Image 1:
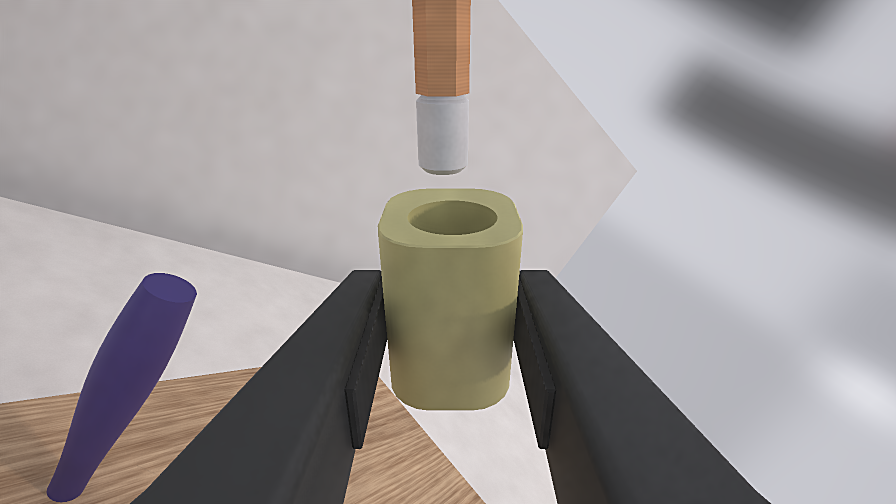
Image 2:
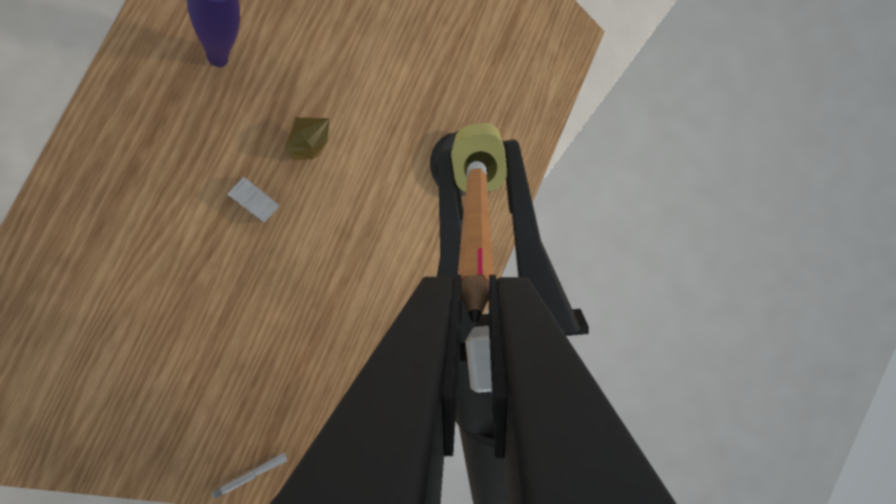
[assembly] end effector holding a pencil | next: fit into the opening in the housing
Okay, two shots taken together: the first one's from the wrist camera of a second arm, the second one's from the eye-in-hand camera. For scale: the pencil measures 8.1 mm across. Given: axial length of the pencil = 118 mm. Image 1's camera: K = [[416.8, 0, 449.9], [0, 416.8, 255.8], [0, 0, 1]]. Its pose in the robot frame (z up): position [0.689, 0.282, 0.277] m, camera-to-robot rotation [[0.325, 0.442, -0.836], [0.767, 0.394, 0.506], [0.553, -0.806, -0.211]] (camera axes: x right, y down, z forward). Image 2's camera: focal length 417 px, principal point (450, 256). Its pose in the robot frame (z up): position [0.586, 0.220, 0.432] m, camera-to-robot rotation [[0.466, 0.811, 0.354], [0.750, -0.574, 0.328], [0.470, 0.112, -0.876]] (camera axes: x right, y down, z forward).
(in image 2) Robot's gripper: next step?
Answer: It's lined up and straight, so guide it straight in.
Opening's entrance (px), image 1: (452, 216)
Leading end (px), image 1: (443, 169)
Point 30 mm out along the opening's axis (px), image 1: (452, 13)
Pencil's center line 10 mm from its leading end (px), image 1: (442, 105)
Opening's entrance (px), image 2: (480, 168)
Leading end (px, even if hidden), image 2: (476, 170)
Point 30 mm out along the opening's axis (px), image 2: (481, 186)
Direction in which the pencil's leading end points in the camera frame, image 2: [0.06, -0.43, 0.90]
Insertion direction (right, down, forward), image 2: [0.06, -0.43, 0.90]
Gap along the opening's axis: 0.8 cm
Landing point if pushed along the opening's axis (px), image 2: (476, 166)
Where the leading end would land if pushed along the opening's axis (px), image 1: (443, 213)
